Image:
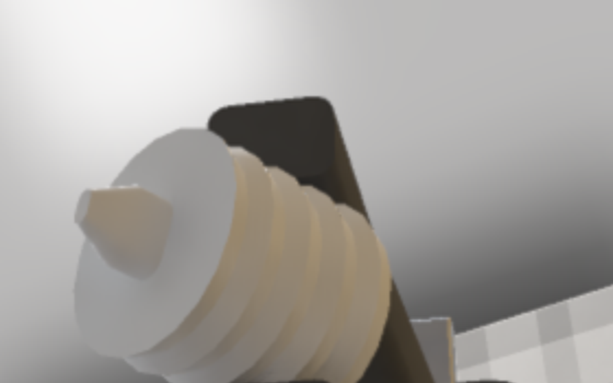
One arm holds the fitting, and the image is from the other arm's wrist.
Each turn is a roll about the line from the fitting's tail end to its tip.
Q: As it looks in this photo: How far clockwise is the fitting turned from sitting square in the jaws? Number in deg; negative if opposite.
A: 17
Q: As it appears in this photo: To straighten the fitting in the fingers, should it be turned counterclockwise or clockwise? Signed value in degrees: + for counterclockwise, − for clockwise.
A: 17
